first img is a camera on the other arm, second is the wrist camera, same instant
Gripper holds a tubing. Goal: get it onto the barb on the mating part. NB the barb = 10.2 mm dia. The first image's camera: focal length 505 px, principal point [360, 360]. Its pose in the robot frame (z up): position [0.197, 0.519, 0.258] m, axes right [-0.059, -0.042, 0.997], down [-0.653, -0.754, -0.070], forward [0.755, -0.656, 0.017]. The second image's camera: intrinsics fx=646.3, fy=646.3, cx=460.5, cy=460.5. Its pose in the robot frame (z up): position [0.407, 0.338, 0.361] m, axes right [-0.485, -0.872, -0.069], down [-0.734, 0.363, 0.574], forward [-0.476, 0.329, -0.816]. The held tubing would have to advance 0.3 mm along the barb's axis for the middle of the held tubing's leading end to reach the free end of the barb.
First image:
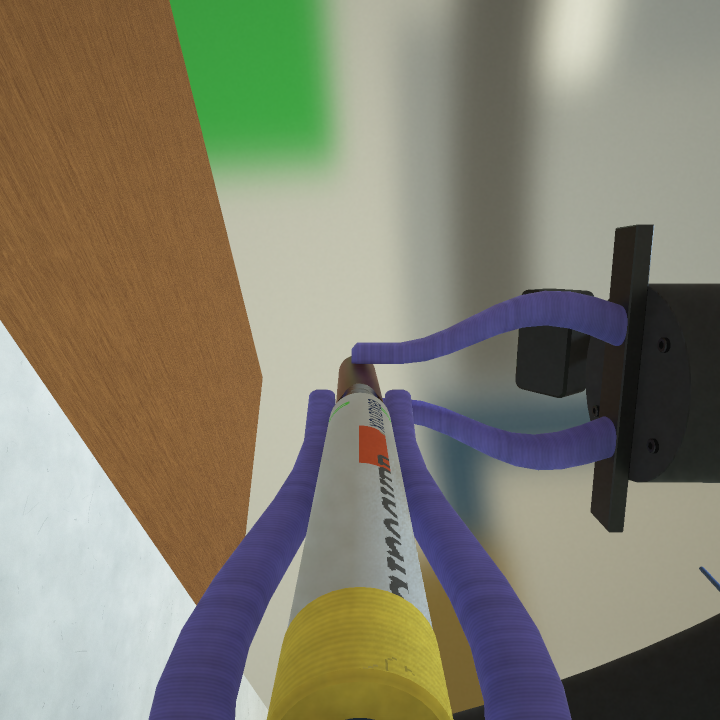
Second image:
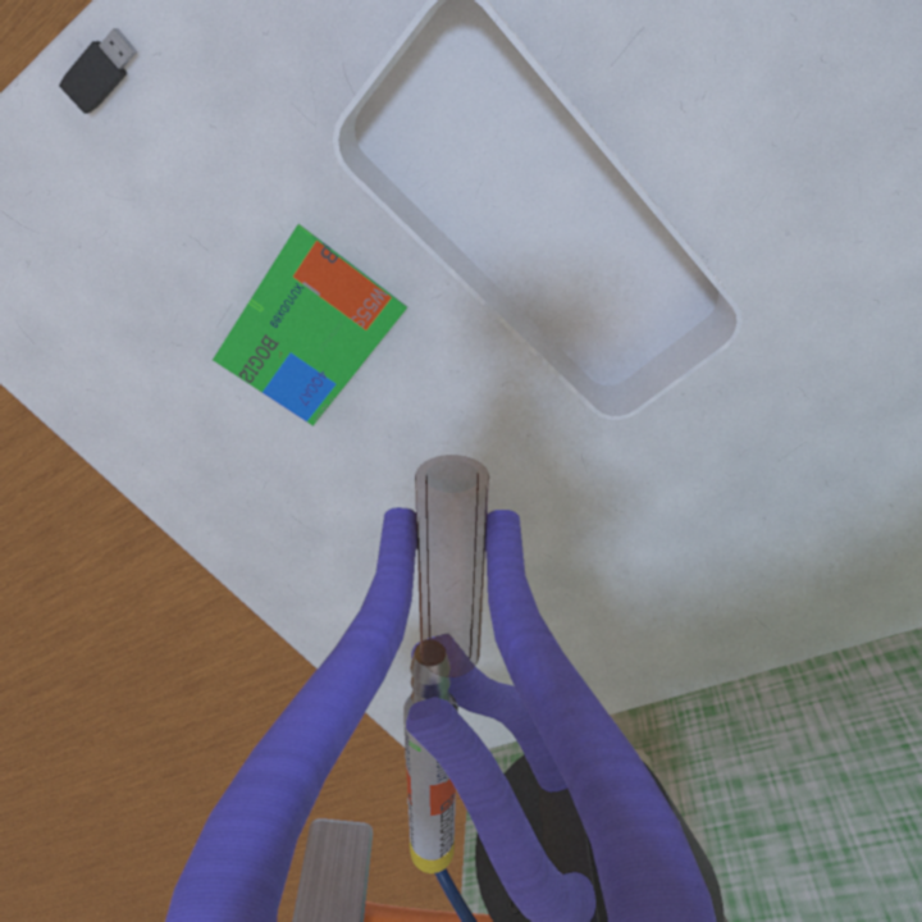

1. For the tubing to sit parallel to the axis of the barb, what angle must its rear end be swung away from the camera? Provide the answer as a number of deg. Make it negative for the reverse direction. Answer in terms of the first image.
0.3
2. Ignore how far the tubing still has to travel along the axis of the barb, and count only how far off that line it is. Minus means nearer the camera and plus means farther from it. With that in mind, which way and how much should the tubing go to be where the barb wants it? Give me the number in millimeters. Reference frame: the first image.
-4.9 mm
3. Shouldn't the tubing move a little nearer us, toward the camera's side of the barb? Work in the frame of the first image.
Yes
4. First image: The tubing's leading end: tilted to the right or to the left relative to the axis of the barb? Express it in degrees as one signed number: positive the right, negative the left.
1.3
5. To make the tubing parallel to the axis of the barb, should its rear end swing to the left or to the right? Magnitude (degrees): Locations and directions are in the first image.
Right, 1.3 degrees
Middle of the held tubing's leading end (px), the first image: [360, 412]
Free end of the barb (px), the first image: [359, 396]
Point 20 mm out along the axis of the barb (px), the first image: [359, 381]
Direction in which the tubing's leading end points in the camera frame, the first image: [0.02, 0.19, -0.98]
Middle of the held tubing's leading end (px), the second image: [450, 652]
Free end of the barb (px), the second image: [430, 652]
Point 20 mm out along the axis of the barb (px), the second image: [429, 598]
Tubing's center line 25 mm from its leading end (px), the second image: [451, 580]
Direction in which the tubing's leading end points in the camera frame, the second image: [-0.02, 0.81, 0.58]
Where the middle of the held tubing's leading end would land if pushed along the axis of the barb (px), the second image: [450, 653]
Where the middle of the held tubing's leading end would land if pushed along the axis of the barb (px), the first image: [360, 412]
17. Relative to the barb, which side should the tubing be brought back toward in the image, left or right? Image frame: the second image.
Left
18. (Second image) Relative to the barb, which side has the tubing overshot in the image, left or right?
Right
